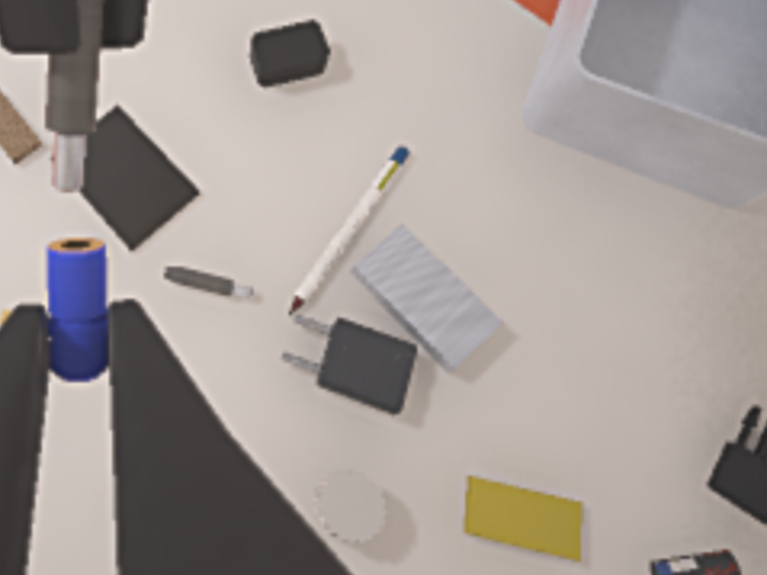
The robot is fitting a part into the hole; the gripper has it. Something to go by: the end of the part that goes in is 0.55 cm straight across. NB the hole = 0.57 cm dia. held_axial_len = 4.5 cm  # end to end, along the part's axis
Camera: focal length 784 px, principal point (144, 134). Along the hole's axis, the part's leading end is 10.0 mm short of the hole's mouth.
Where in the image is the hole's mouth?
(76, 244)
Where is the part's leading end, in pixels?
(66, 189)
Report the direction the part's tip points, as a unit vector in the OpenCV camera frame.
[-0.07, 0.98, 0.17]
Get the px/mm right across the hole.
5.6
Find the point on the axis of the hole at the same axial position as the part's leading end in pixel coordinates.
(74, 190)
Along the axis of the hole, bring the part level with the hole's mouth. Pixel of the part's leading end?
(68, 244)
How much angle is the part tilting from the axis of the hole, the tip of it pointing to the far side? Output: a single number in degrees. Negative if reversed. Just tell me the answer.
4
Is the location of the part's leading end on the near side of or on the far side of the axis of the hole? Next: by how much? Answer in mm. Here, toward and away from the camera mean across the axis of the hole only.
Hard to tell from this view: probably between 7.0 mm to the near side and 3.0 mm to the far side. A closer look or another angle would help.
